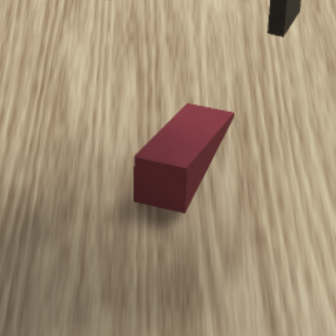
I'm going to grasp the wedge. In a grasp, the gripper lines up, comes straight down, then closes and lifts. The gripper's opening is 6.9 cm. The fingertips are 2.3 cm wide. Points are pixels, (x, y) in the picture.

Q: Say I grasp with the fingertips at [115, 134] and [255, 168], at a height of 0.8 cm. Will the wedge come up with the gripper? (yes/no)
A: yes
